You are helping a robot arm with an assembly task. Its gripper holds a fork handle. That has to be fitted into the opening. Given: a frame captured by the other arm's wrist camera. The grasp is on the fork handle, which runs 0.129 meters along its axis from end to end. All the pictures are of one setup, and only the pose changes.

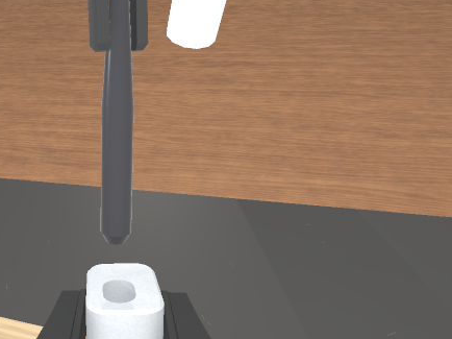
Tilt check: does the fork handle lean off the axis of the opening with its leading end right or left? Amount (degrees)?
Left, 1°
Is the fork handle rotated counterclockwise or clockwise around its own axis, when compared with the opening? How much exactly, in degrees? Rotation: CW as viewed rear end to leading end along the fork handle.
Clockwise, 3°
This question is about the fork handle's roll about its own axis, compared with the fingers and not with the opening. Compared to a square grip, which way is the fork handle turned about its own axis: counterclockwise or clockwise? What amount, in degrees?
Clockwise, 22°
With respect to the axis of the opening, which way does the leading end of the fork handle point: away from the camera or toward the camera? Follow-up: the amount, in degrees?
0°
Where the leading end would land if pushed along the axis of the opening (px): [115, 289]

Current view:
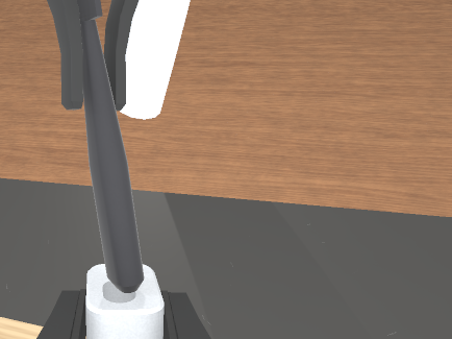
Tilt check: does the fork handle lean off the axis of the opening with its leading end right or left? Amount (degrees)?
Right, 8°
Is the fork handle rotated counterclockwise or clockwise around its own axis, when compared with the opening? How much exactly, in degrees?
Counterclockwise, 27°
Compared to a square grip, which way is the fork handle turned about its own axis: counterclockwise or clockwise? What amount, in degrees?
0°
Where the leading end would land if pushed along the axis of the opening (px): [126, 288]

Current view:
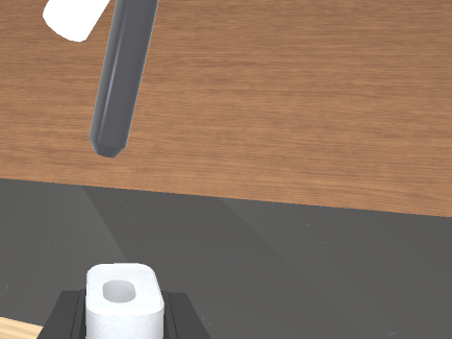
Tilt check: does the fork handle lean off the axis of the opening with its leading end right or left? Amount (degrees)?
Left, 12°
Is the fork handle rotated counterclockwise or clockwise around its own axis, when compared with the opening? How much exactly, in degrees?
Counterclockwise, 16°
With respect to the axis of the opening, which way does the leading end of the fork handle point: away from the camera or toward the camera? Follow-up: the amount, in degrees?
Away, 1°
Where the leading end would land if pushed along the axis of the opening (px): [105, 299]

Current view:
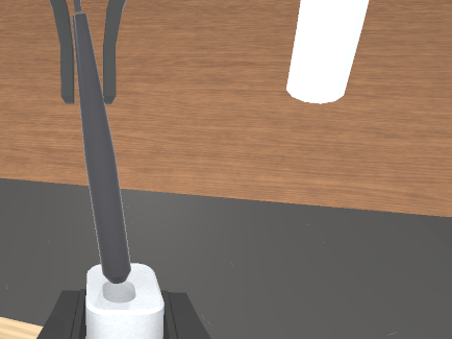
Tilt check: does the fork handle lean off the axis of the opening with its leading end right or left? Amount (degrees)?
Right, 8°
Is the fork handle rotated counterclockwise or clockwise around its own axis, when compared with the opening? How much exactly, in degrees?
0°
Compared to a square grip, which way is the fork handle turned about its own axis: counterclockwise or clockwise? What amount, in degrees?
0°
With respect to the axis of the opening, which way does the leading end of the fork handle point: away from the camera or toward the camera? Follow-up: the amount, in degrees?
Away, 1°
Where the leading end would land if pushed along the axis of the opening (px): [117, 284]

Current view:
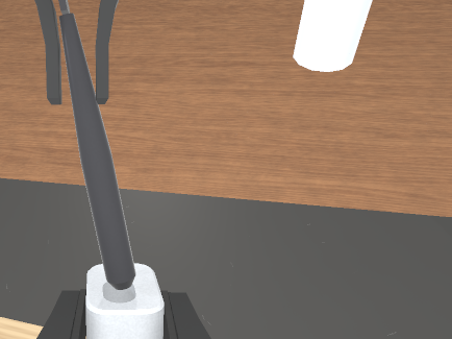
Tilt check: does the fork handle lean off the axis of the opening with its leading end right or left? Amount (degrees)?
Right, 11°
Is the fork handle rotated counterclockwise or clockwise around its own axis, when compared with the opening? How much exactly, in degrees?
Clockwise, 1°
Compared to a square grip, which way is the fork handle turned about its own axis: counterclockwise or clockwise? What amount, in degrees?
0°
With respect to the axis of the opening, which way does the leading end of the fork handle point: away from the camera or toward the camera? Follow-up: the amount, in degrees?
Toward, 1°
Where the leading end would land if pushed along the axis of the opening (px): [122, 292]

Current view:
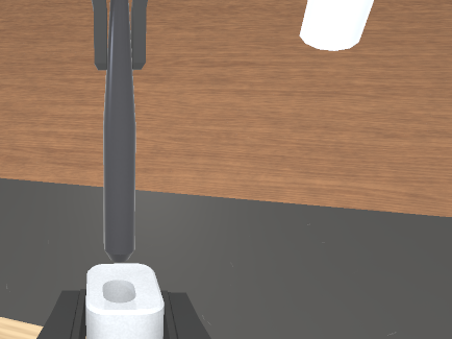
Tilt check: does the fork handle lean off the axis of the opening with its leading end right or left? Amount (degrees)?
0°
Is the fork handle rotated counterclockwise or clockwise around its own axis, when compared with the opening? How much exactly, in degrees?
0°
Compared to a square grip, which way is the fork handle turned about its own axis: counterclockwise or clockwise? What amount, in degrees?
0°
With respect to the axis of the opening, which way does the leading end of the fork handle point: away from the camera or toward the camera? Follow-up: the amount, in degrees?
0°
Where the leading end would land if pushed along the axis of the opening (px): [118, 290]

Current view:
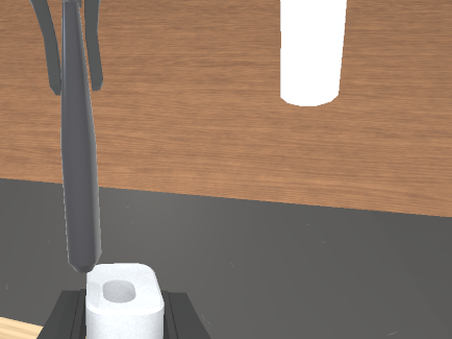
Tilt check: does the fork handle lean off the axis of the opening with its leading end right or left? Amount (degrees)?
Right, 2°
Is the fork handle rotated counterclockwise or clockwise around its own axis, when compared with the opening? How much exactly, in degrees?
Clockwise, 16°
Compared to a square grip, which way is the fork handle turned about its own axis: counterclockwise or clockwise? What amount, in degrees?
Clockwise, 16°
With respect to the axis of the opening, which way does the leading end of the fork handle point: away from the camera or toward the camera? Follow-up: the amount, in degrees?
0°
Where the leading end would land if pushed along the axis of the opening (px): [85, 283]

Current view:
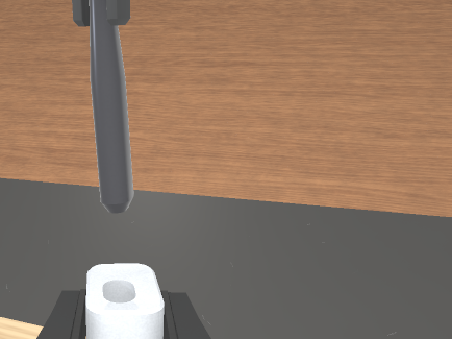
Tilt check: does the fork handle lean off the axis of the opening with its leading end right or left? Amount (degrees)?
Right, 4°
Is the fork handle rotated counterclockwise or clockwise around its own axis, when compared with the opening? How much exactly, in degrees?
Clockwise, 18°
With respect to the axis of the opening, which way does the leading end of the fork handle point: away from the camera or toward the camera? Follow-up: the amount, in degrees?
Toward, 1°
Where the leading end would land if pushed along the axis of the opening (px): [118, 281]
